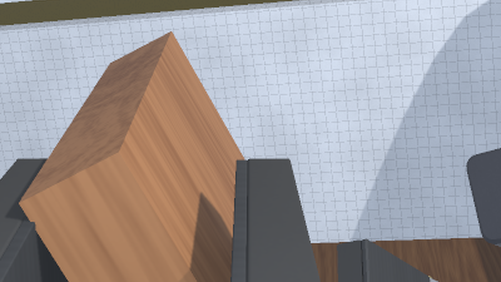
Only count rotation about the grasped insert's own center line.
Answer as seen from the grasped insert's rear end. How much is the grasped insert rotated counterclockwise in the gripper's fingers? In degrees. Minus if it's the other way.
28
